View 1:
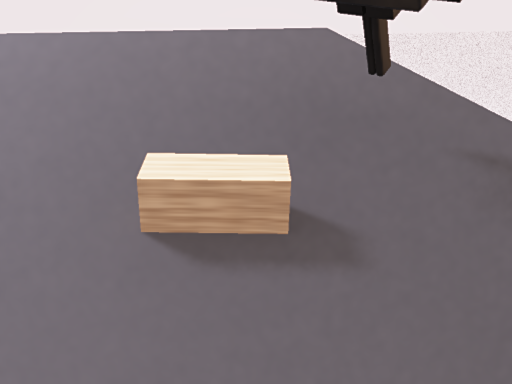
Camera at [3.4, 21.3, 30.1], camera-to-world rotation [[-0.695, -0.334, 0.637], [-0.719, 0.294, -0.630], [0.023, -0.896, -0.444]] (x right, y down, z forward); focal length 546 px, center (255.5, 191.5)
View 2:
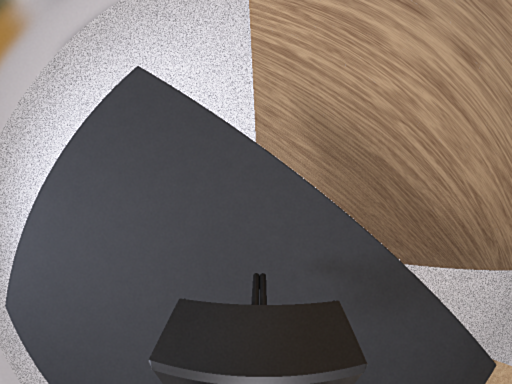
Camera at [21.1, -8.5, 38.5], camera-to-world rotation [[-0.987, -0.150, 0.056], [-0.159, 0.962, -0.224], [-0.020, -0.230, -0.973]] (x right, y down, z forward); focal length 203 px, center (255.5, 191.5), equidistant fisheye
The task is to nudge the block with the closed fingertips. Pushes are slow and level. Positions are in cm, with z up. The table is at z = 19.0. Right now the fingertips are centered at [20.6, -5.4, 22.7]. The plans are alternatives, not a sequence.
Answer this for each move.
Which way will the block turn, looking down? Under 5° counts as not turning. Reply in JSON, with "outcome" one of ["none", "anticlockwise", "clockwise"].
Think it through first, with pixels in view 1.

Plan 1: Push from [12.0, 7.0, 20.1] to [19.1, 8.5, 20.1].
Center of mass: [216, 192]
Path: [371, 247] to [209, 192]
The line of the push goes through the center of mass.
The fingertip meets that side 55° from head-on, so it slides along it, and the force ends up right of the center of mass.
That turns it counterclockwise.
Answer: {"outcome": "anticlockwise"}

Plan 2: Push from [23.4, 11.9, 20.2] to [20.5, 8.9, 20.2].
Center of mass: [216, 192]
Path: [81, 180] to [180, 182]
Looking along the push, its line passes 1.0 cm left of the center of mass.
Pushing on the left turns it clockwise.
Answer: {"outcome": "clockwise"}

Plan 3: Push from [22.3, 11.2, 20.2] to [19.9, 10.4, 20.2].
Center of mass: [216, 192]
Path: [109, 182] to [158, 195]
Looking along the push, its line passes 1.5 cm right of the center of mass.
Pushing on the right turns it counterclockwise.
Answer: {"outcome": "anticlockwise"}

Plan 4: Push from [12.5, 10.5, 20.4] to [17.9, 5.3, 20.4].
Center of mass: [216, 192]
Path: [296, 271] to [282, 171]
Looking along the push, its line passes 2.8 cm right of the center of mass.
Pushing on the right turns it counterclockwise.
Answer: {"outcome": "anticlockwise"}

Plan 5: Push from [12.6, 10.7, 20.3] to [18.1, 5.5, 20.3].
Center of mass: [216, 192]
Path: [287, 275] to [275, 174]
Looking along the push, its line passes 2.5 cm right of the center of mass.
Pushing on the right turns it counterclockwise.
Answer: {"outcome": "anticlockwise"}

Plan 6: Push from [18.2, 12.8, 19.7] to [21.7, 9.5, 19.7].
Center of mass: [216, 192]
Path: [131, 244] to [152, 186]
Looking along the push, its line passes 2.8 cm left of the center of mass.
Pushing on the left turns it clockwise.
Answer: {"outcome": "clockwise"}

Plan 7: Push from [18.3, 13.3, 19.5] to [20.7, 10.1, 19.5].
Center of mass: [216, 192]
Path: [119, 255] to [154, 203]
Looking along the push, its line passes 2.6 cm left of the center of mass.
Pushing on the left turns it clockwise.
Answer: {"outcome": "clockwise"}

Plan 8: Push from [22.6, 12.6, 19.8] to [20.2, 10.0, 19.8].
Center of mass: [216, 192]
Path: [76, 198] to [163, 199]
The line of the push goes through the center of mass.
That leaves almost no lever to turn it.
Answer: {"outcome": "none"}
